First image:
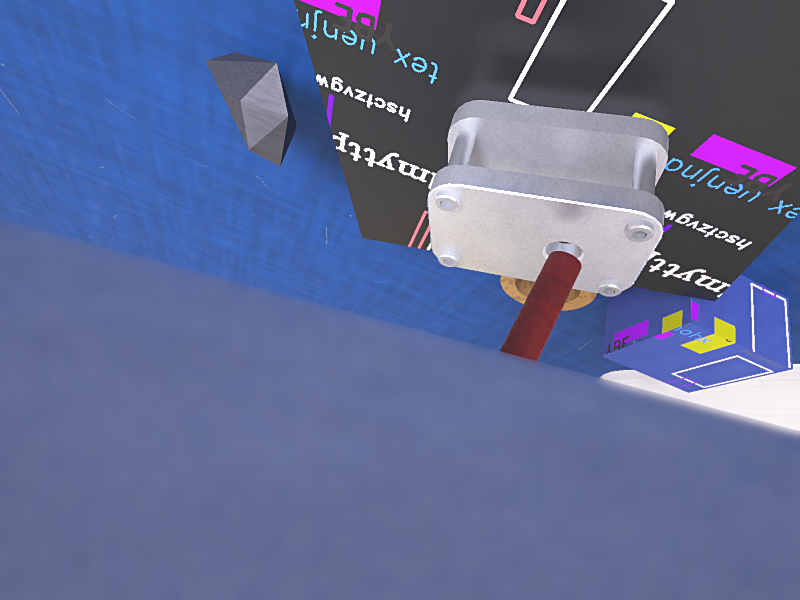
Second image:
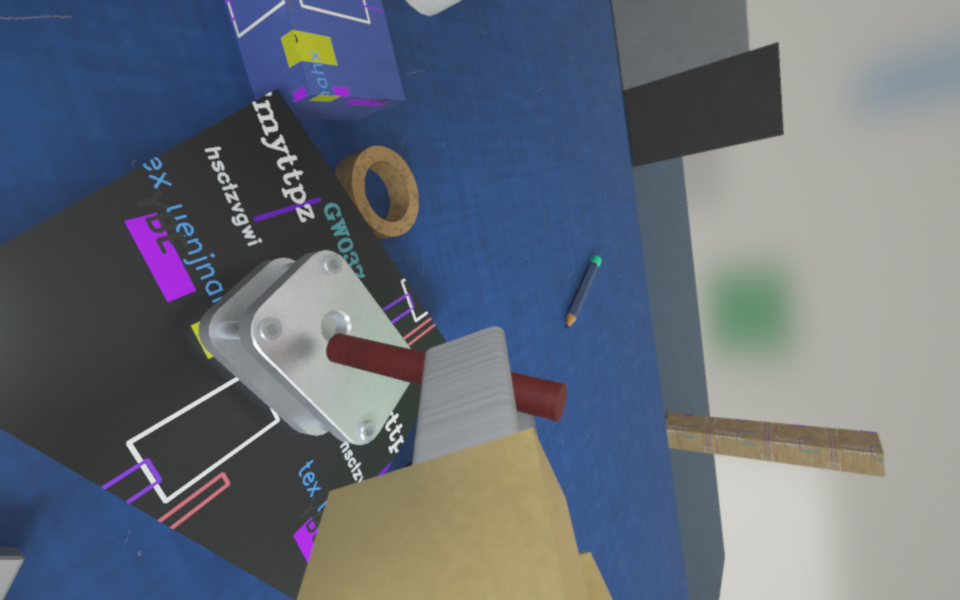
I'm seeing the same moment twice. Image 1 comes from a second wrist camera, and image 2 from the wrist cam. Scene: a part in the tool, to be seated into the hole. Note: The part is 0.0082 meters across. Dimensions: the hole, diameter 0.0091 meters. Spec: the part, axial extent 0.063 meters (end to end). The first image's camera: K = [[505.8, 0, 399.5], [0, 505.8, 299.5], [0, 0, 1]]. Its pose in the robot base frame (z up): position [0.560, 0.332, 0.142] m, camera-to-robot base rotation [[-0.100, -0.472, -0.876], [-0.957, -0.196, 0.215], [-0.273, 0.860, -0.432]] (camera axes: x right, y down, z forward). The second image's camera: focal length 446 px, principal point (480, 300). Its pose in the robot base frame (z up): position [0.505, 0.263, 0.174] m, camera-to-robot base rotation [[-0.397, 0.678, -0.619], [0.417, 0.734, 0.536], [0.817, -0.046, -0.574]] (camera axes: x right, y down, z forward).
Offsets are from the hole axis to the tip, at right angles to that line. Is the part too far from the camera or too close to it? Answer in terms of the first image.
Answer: Too close to the camera, by 8 mm.

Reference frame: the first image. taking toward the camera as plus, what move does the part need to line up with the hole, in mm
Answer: -8 mm

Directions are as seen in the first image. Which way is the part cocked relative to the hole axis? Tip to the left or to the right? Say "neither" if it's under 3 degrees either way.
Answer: Right
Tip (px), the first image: (564, 262)
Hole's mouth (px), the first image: (562, 253)
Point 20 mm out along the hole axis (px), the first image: (551, 321)
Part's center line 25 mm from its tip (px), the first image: (522, 347)
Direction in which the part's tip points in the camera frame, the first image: [0.50, -0.78, 0.37]
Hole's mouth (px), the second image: (336, 327)
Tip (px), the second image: (337, 347)
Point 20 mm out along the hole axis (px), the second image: (383, 326)
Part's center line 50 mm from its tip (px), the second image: (504, 388)
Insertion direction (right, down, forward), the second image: [-0.82, 0.05, 0.57]
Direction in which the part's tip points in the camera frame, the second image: [-0.89, -0.14, 0.43]
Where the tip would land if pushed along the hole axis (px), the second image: (319, 347)
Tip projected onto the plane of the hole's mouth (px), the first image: (569, 235)
